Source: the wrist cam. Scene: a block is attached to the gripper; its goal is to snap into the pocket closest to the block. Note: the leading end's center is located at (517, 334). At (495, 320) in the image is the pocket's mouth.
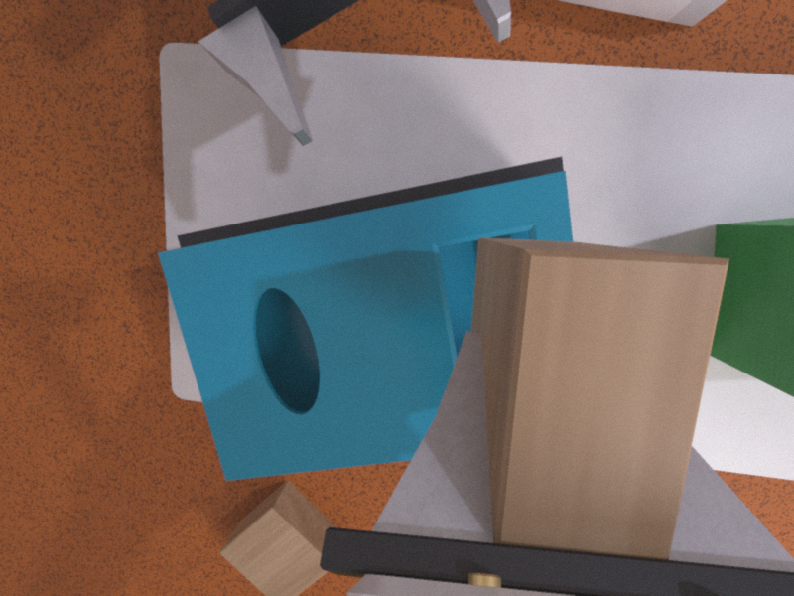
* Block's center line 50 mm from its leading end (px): (575, 408)
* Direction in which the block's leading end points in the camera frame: [0.09, -0.18, 0.98]
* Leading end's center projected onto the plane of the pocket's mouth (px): (502, 312)
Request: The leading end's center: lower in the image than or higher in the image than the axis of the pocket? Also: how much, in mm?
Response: Higher, 3 mm
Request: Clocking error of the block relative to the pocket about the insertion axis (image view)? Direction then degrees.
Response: CW 13 deg
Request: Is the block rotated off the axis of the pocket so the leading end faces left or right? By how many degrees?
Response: 0 deg
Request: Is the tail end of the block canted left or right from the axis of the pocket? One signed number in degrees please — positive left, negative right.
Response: 0
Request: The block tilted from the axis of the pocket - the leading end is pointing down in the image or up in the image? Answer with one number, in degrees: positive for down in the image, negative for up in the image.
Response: 1
